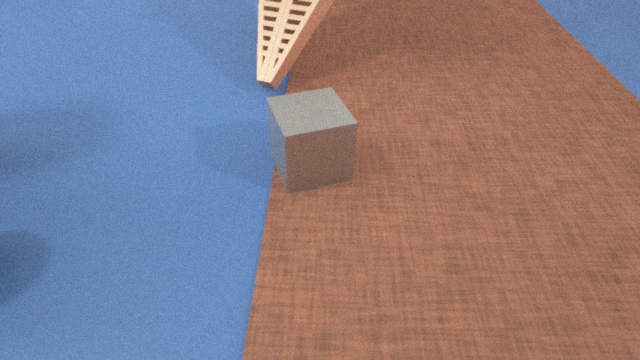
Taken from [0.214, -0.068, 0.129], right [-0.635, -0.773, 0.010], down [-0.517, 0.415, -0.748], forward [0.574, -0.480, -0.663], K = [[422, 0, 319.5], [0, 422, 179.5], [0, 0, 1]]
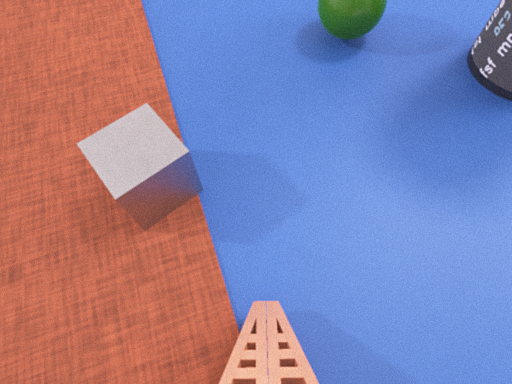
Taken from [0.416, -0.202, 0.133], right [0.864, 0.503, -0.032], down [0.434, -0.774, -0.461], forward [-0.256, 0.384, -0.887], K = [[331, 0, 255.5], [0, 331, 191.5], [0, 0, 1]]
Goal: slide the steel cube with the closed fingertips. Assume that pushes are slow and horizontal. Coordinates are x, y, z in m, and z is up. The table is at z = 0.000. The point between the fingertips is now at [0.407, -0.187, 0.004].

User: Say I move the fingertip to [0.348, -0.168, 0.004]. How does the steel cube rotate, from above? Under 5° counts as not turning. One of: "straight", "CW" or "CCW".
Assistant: straight

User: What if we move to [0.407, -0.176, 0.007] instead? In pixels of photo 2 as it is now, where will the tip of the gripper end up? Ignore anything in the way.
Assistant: [281, 283]

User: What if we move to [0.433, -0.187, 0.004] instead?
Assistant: [330, 350]

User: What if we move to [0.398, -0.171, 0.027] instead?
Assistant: [265, 242]

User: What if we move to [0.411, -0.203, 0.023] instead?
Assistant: [250, 357]
